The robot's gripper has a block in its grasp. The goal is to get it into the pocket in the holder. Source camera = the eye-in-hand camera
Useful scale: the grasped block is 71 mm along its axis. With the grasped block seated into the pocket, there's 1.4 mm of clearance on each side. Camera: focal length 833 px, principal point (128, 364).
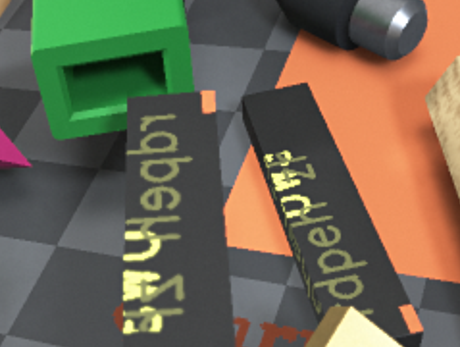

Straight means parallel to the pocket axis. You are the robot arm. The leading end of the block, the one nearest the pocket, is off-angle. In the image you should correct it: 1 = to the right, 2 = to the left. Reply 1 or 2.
2

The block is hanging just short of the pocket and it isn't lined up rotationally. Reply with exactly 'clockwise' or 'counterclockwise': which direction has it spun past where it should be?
clockwise

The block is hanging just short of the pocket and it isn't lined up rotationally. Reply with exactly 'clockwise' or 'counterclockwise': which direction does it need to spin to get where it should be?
counterclockwise

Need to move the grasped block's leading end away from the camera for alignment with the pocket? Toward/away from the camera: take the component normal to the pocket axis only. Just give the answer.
no
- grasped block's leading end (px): (171, 109)
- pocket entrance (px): (116, 86)
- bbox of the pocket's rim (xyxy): [62, 54, 168, 115]
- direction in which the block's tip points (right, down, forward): [0.01, -0.80, 0.60]
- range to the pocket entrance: 15.2 cm

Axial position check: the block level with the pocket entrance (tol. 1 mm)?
no
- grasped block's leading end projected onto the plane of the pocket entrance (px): (168, 84)
